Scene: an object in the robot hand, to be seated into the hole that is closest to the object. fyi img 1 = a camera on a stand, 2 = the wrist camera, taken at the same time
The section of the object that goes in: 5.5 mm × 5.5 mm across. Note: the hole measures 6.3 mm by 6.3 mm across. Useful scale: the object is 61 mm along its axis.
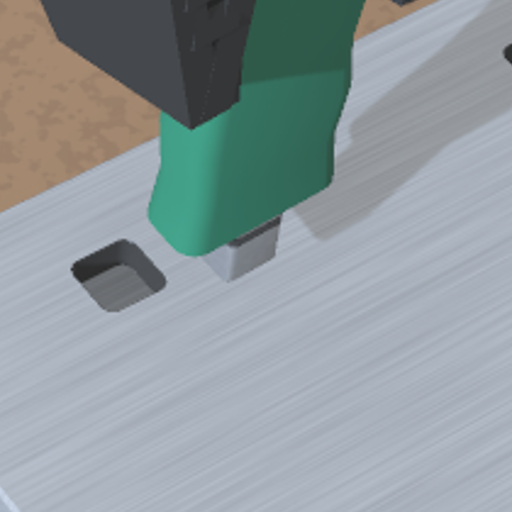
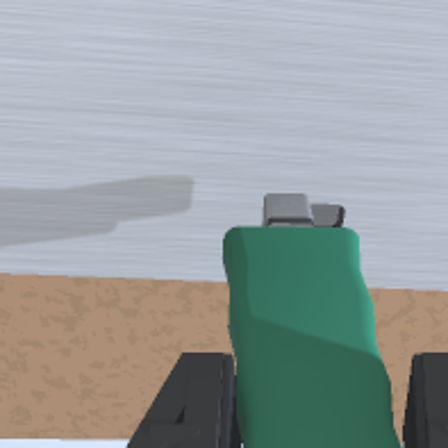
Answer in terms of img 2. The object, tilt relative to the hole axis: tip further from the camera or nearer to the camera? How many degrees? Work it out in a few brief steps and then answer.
Tip at (285, 211)
30 mm back along its center line: (311, 388)
If it were straight, that would be at (305, 399)
The difference has a component of 9.2 px nearer to the camera
At about 6.22 px/mm, that's 9.2 / 6.22 = 1.5 mm
Its rear end leans asin(1.5 / 30) = 3° that way, so its tip points further from the camera
Answer: 3 deg further
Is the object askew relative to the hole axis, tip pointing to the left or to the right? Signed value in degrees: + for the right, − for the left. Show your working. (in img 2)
Tip at (285, 211)
30 mm back along its center line: (311, 388)
If it were straight, that would be at (305, 399)
The difference has a component of 7.4 px to the right
At about 9.61 px/mm, that's 7.4 / 9.61 = 0.8 mm
Its rear end leans asin(0.8 / 30) = 2° that way, so its tip points to the left
Answer: -2
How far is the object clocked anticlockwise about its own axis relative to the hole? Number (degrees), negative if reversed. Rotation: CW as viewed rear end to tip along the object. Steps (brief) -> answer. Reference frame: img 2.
Across its tip, its midline runs from (262, 210) to (307, 211)
Matched to the hole, that would run from (262, 210) to (307, 212)
So it's rolled about 2° anticlockwise
Answer: +2
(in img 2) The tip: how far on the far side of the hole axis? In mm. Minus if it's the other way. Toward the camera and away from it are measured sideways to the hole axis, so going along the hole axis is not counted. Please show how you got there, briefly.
Img 2: tip at (285, 211), hole at (318, 223)
Img 1: tip at (232, 249), hole at (118, 275)
Let g be the gap along the axis, d the offset away from img 2's camera, and s the offset to the right in img 2
s ≈ -4.1 mm
In img 2 it looks -2.0 mm out along the axis: 0.65 g + 0.76 d + 0.02 s = -2.0
In img 1 it looks 9.1 mm across the axis (right is positive): -0.78 d - 0.63 s = 9.1
Solving: g = 6.8 mm, d = -8.4 mm
Answer: -8.4
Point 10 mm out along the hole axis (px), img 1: (125, 197)
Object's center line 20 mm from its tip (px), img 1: (257, 94)
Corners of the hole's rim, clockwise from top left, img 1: (67, 266), (128, 236), (170, 284), (109, 315)
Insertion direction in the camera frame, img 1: [-0.07, 0.70, 0.71]
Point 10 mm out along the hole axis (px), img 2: (325, 275)
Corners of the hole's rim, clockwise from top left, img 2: (298, 203), (345, 205), (338, 242), (292, 240)
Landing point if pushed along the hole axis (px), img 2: (281, 175)
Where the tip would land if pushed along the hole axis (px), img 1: (225, 303)
